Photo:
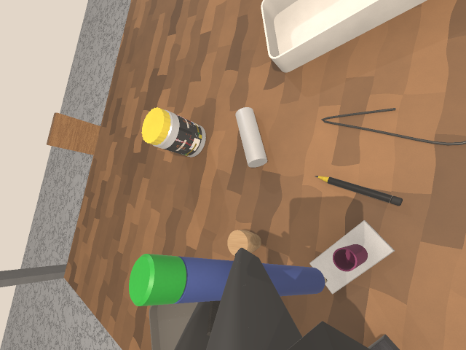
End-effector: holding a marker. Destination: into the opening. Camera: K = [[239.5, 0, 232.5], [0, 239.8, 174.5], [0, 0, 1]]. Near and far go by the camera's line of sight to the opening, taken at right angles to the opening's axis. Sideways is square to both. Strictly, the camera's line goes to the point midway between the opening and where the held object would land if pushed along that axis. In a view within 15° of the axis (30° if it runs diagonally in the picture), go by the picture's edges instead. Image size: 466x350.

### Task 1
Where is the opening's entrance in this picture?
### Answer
[344, 259]
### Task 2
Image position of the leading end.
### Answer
[326, 280]
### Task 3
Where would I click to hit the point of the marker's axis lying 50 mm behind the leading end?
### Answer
[287, 280]
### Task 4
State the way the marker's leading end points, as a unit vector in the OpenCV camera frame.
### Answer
[0.69, 0.29, 0.66]
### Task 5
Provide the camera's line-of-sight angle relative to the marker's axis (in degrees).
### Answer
24°
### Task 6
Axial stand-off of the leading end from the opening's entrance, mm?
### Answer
Can't tell exactly when looking along the axis: probably 26 to 50 mm. A side view would settle it.
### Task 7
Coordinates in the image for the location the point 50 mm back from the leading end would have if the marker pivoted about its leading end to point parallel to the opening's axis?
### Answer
[298, 296]
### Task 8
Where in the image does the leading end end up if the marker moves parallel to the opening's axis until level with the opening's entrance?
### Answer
[340, 272]
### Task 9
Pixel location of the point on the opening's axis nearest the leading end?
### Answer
[330, 265]
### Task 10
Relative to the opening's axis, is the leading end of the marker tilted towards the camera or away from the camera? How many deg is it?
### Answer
towards, 2°
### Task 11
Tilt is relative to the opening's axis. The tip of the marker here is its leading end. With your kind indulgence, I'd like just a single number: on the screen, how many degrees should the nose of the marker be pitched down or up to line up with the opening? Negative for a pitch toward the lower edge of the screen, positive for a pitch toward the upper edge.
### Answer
+11°
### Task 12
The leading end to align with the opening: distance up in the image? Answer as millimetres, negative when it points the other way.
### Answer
7
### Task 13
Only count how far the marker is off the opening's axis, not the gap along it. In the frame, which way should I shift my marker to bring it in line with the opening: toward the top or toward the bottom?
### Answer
top
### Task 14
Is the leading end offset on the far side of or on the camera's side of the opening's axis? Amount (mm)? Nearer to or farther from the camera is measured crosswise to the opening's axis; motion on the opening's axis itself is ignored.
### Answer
far side, 9 mm
